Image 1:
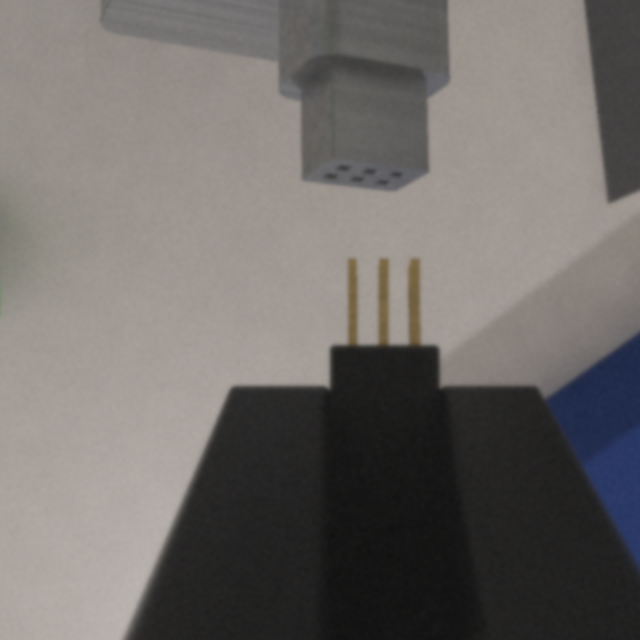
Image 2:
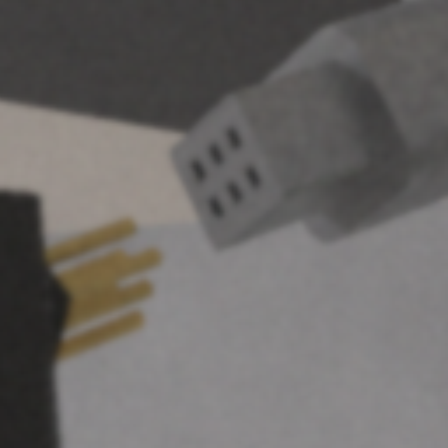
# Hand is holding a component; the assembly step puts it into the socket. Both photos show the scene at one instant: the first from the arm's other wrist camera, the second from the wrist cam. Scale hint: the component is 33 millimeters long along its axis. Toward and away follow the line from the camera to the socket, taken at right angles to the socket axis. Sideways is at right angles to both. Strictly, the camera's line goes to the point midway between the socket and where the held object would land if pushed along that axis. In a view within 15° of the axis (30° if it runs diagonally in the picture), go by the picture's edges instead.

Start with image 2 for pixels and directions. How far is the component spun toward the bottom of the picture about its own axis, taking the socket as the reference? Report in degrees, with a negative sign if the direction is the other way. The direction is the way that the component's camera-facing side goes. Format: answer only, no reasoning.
-25.1

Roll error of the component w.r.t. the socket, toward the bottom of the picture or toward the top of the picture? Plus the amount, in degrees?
25.1 degrees up

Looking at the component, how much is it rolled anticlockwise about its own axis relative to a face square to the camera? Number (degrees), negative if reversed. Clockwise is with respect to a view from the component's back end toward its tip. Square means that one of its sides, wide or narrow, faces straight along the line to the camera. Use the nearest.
34.7

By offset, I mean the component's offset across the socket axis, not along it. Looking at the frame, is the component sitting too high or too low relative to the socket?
Too low

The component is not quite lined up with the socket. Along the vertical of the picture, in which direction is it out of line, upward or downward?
Downward

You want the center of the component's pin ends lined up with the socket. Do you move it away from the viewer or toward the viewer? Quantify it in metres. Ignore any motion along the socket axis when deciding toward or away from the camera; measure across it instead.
0.001 m away

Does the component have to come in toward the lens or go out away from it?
out
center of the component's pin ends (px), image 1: (383, 263)
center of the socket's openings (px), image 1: (364, 176)
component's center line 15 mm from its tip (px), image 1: (384, 445)
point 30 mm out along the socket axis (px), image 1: (370, 524)
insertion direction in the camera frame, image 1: [-0.01, -0.99, 0.14]
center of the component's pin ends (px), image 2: (136, 272)
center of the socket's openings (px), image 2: (223, 174)
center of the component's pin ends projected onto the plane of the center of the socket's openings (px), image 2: (252, 228)
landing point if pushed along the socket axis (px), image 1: (381, 164)

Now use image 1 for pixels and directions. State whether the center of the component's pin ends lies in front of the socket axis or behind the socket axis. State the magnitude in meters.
0.003 m in front
